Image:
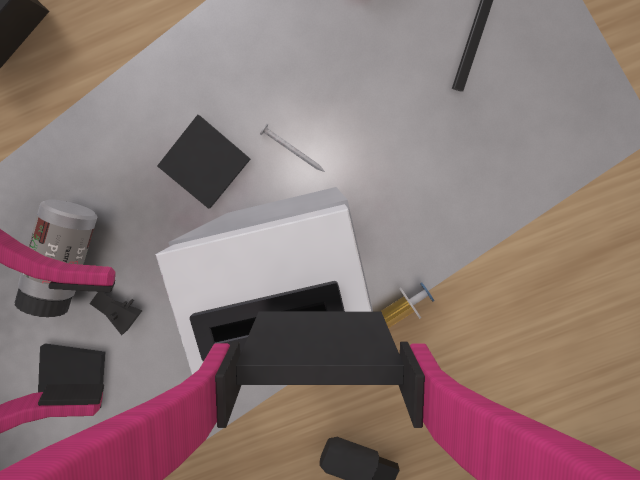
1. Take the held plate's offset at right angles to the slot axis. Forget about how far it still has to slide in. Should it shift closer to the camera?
No
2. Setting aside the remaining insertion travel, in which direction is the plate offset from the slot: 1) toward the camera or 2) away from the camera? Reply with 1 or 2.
1
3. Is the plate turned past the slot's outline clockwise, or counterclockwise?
clockwise
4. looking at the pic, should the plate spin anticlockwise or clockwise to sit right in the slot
anticlockwise
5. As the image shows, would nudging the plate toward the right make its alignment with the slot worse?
Yes
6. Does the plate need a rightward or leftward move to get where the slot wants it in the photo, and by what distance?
Leftward, 19.6 mm
